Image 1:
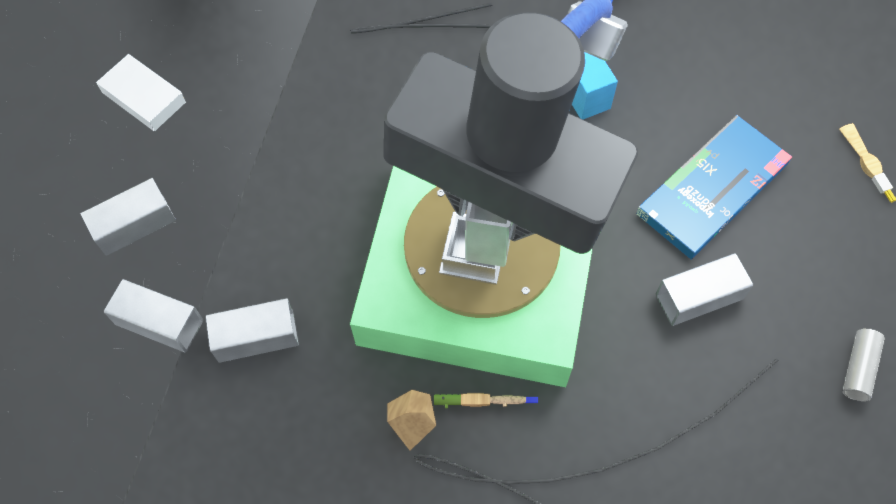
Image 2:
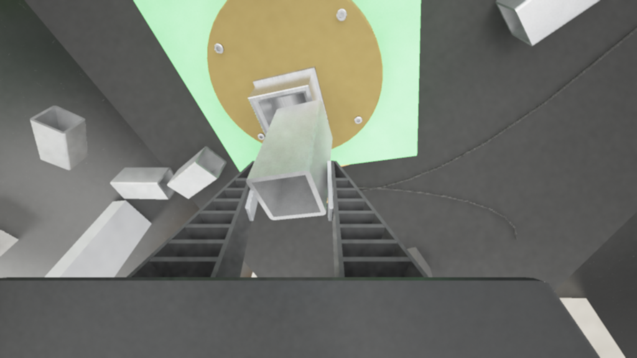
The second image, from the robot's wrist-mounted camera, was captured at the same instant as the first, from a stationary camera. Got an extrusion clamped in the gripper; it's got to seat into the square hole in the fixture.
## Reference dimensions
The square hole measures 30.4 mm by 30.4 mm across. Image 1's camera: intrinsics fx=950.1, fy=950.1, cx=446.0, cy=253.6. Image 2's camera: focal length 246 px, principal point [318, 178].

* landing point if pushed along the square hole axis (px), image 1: [488, 247]
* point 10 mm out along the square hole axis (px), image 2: [284, 128]
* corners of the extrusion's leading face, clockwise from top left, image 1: [471, 224], [511, 230], [505, 267], [464, 260]
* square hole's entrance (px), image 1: [474, 239]
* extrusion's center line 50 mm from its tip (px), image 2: [292, 178]
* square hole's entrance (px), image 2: [287, 120]

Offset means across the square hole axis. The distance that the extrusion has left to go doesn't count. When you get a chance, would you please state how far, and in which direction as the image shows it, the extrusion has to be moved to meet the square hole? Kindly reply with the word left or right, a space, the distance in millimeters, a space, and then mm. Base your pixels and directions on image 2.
left 11.7 mm

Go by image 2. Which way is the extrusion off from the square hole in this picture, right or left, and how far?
Right, 11.7 mm

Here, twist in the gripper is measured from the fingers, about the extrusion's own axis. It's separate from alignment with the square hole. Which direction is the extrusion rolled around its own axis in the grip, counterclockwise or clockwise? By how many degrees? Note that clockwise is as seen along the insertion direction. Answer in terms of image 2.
counterclockwise, 16°
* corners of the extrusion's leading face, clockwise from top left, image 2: [275, 109], [321, 99], [333, 140], [291, 147]
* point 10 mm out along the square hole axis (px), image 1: [474, 233]
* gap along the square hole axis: 3.2 mm
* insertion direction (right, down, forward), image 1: [0.01, 0.43, 0.90]
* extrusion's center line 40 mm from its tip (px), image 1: [489, 220]
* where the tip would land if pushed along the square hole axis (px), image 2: [305, 122]
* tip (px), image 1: [488, 245]
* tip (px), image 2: [305, 125]

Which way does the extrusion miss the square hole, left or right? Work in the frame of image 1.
right
